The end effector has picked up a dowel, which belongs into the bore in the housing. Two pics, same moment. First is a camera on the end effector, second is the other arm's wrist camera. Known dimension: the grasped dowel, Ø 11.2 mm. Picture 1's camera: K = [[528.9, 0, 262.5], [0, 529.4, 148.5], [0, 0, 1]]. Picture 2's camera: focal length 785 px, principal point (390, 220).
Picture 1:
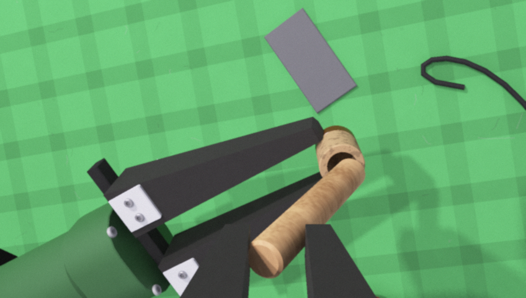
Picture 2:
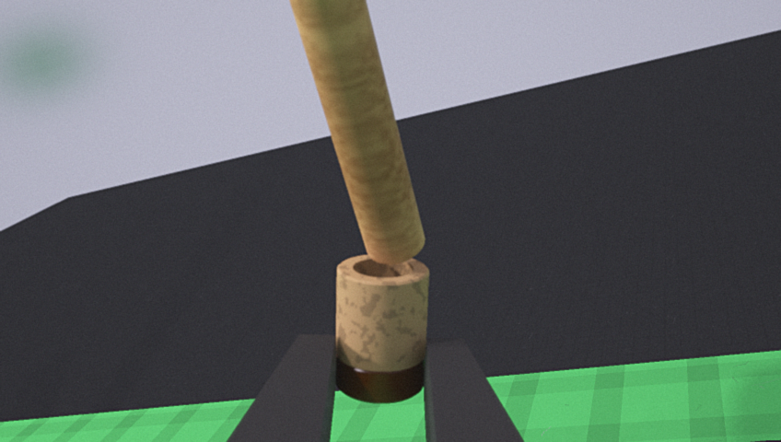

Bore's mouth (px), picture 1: (342, 166)
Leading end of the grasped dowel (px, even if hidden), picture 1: (351, 172)
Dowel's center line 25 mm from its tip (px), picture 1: (326, 197)
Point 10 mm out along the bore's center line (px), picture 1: (345, 176)
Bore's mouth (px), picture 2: (383, 267)
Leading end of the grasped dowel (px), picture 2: (396, 247)
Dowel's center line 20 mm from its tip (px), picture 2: (372, 161)
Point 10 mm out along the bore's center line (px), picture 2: (384, 216)
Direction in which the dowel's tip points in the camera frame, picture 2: [0.21, 0.77, 0.60]
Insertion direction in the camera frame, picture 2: [-0.03, 0.96, 0.26]
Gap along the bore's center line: 3.4 mm
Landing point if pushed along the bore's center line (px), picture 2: (396, 264)
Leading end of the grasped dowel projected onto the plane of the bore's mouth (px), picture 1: (350, 168)

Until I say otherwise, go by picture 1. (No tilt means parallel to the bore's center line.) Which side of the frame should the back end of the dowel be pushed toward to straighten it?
Right

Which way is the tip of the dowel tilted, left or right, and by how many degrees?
Right, 24.9 degrees

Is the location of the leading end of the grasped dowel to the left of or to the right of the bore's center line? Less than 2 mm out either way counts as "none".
Right

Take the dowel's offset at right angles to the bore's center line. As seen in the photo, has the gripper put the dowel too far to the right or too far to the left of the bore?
It has put it too far to the right.

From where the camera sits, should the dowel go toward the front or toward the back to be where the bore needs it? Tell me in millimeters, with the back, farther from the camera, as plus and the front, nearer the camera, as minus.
-2.0 mm

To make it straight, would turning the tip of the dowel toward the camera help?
Yes
